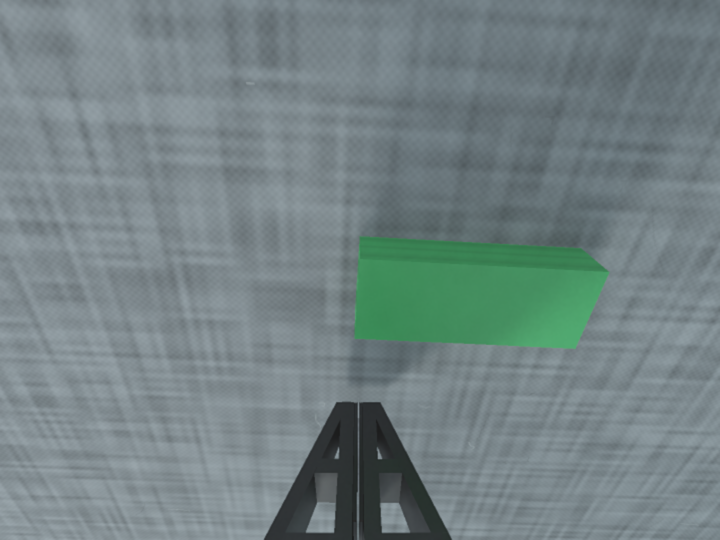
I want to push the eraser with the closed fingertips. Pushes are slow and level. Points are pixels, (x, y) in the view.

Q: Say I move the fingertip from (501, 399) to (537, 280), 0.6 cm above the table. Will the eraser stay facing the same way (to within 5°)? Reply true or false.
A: false
